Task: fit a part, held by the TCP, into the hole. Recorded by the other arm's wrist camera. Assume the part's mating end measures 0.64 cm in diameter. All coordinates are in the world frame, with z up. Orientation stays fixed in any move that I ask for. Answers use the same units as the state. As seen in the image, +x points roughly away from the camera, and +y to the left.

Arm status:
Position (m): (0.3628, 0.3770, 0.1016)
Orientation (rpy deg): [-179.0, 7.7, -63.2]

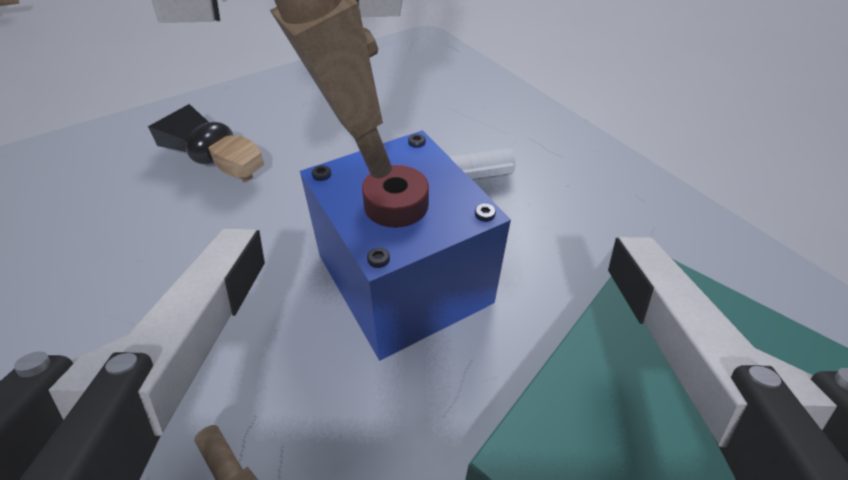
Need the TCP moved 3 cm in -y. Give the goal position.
(0.3628, 0.3470, 0.1016)
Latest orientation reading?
[-179.0, 7.7, -63.2]
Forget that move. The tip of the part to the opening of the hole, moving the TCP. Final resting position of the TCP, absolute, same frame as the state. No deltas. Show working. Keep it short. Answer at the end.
Now at (0.3628, 0.3770, 0.1016)
Move by (0.0014, -0.0035, -0.0064)
x: 0.3628 + 0.0014 = 0.3642
y: 0.3770 - 0.0035 = 0.3735
z: 0.1016 - 0.0064 = 0.0952
=> (0.3642, 0.3735, 0.0952)
